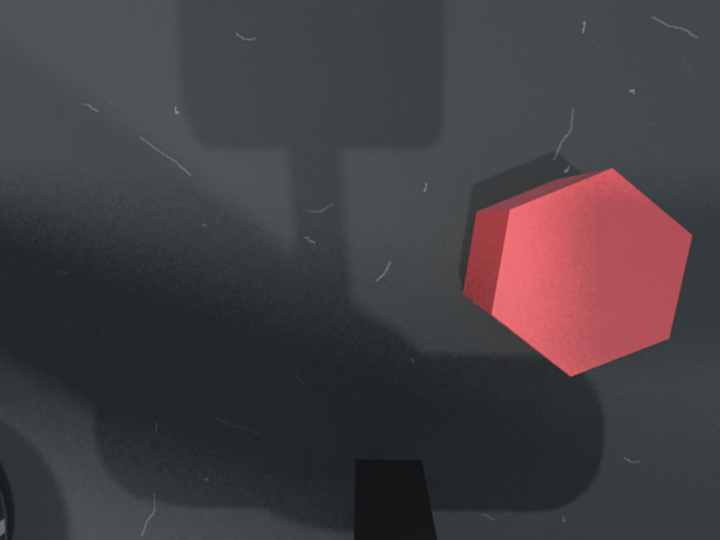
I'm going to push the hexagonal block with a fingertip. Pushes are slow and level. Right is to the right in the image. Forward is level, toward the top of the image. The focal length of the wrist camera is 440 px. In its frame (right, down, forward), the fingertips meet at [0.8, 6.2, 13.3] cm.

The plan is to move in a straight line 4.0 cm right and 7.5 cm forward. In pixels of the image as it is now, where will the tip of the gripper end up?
[531, 224]

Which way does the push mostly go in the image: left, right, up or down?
up

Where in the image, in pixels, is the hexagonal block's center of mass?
[562, 268]

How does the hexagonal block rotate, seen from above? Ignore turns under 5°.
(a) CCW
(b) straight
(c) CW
c
